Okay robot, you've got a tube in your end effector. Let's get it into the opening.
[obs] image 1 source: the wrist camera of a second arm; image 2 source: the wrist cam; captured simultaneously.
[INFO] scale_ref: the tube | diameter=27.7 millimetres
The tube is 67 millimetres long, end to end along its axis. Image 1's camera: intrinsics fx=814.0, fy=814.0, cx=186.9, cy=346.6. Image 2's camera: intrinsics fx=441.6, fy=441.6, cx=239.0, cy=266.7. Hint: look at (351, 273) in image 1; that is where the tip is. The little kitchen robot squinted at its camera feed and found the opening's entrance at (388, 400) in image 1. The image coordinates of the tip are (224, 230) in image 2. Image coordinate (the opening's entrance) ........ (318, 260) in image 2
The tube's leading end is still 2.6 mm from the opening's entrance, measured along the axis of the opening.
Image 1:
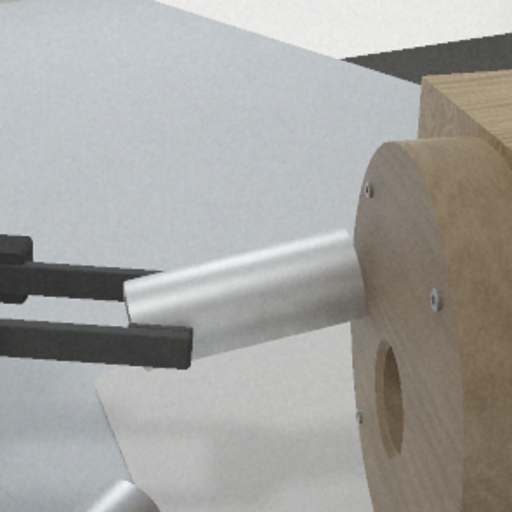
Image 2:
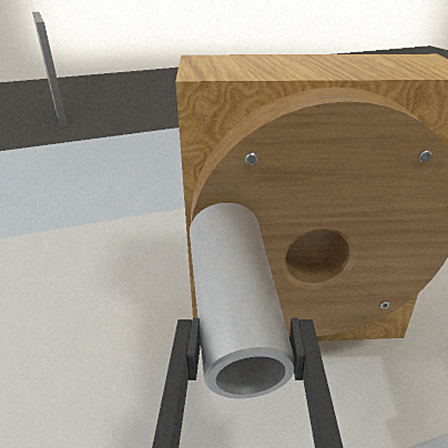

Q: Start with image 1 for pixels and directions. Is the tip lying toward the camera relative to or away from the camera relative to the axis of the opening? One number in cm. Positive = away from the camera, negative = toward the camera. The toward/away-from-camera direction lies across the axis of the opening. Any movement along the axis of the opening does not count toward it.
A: 2.65

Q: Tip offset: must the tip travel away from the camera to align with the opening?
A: No

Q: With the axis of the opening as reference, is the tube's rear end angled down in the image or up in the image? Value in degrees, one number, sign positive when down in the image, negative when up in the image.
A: 10.1

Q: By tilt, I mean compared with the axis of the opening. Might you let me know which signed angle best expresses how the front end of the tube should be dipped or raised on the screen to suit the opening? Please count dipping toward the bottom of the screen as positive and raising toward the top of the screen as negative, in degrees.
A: +10.1°

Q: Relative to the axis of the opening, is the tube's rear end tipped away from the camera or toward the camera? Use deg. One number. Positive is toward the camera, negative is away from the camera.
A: -0.3

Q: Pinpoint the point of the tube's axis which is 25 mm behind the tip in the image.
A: (269, 293)

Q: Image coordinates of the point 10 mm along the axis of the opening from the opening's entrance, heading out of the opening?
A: (350, 402)

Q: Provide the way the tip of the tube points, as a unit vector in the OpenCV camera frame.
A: [0.97, -0.24, -0.03]

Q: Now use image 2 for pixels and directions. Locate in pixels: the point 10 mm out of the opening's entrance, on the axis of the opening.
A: (323, 274)

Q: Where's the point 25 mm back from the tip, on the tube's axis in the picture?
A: (232, 275)

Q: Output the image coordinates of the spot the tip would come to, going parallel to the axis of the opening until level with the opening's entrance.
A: (224, 227)

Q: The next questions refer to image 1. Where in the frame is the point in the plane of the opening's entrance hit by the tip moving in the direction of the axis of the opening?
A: (360, 272)
